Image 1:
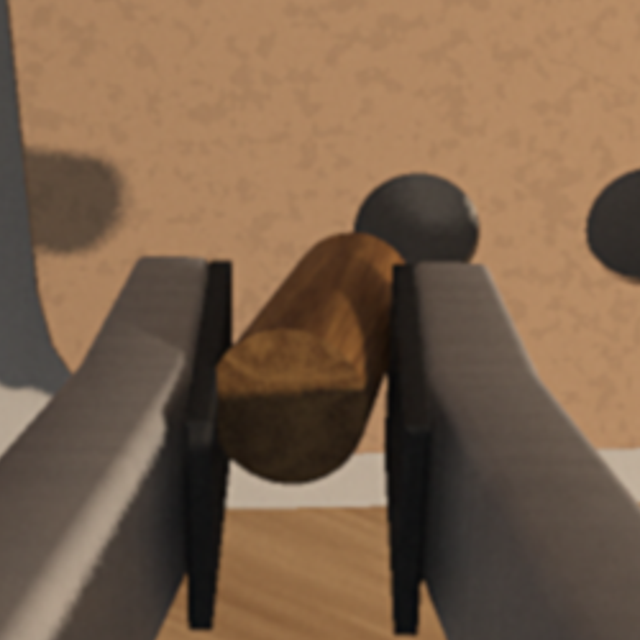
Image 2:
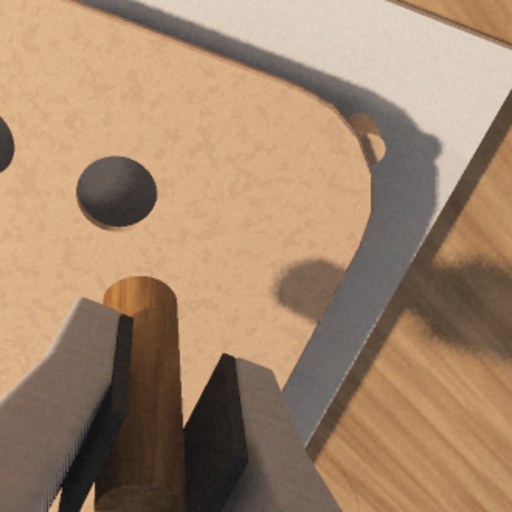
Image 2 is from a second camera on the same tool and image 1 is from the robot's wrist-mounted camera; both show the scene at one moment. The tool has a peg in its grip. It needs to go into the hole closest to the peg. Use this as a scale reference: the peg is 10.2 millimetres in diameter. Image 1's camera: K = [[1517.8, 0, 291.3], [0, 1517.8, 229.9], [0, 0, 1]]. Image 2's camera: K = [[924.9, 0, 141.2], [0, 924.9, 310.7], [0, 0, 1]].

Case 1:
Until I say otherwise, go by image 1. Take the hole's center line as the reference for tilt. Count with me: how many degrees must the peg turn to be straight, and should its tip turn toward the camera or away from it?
11 degrees, toward the camera.
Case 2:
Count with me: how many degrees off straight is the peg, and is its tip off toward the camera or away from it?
11 degrees, away from the camera.
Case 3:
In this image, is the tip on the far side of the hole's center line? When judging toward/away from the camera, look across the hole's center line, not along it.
No
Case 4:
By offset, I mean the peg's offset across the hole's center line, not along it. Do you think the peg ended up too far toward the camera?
Yes
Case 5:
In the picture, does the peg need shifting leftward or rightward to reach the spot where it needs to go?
It needs shifting rightward.
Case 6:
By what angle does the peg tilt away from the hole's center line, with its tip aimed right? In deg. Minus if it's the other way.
7
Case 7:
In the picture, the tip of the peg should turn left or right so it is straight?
left
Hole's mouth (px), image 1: [416, 232]
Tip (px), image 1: [351, 291]
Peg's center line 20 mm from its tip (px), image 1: [318, 352]
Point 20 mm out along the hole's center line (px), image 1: [428, 315]
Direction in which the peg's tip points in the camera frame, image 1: [0.16, -0.18, 0.97]
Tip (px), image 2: [139, 304]
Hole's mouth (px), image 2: [116, 194]
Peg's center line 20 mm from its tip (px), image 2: [140, 416]
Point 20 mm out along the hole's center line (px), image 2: [105, 252]
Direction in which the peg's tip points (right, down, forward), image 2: [0.00, -0.68, 0.74]
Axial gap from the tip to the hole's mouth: 24 mm
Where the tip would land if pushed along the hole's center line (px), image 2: [148, 230]
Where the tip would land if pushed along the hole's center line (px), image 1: [348, 197]
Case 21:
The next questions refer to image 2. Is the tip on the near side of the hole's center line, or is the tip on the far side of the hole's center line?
Far side
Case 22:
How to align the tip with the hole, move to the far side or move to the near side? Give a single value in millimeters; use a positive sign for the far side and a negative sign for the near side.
-5
